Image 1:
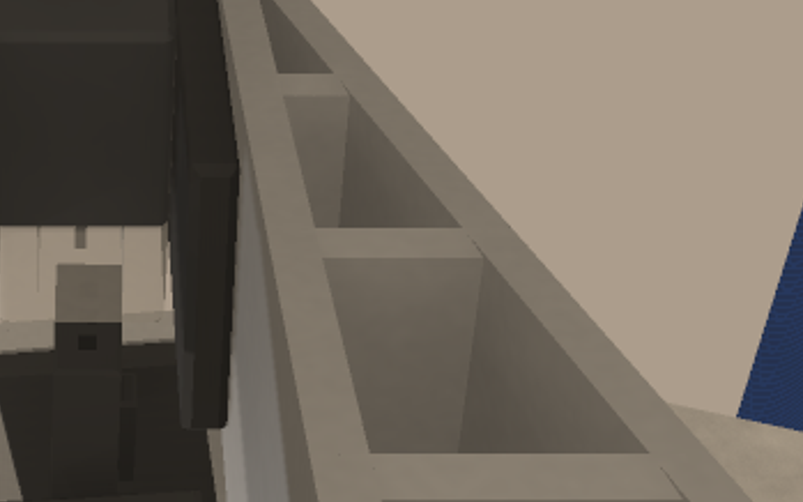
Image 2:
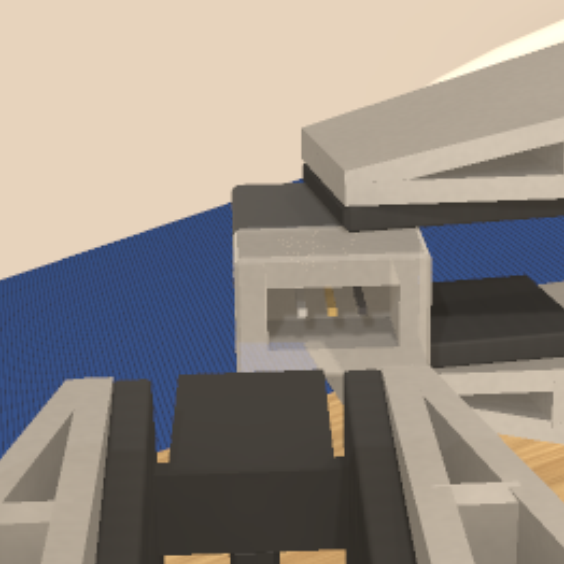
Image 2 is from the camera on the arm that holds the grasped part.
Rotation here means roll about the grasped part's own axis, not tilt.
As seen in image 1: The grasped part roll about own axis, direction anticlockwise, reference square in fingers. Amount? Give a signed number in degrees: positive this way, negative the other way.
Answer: 0
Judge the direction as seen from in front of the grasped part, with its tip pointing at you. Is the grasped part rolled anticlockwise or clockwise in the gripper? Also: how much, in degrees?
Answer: 0°
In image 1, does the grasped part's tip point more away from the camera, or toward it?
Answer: Toward
